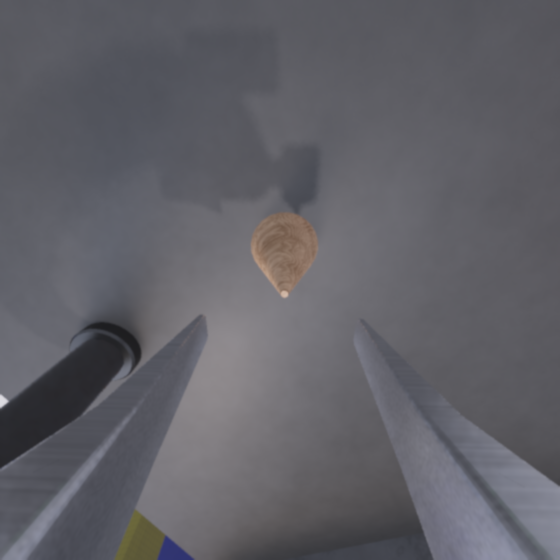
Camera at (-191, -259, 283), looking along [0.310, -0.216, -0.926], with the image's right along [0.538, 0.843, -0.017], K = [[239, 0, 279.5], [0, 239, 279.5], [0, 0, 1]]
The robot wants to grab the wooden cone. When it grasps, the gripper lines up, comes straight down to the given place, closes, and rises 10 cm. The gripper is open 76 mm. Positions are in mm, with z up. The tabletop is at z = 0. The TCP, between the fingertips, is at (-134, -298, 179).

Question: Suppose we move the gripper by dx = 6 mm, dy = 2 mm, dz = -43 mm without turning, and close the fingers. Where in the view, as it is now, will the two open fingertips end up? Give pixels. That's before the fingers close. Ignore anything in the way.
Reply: (233, 295) and (344, 298)

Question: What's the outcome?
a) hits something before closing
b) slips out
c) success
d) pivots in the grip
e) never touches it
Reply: e

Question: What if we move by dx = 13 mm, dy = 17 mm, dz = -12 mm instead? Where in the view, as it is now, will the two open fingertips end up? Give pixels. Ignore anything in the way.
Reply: (251, 317) and (387, 320)

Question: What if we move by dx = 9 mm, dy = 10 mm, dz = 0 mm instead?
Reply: (233, 330) and (380, 333)

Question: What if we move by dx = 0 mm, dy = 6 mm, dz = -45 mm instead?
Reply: (233, 285) and (344, 288)

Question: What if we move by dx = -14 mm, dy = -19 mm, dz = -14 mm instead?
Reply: (172, 309) and (307, 313)
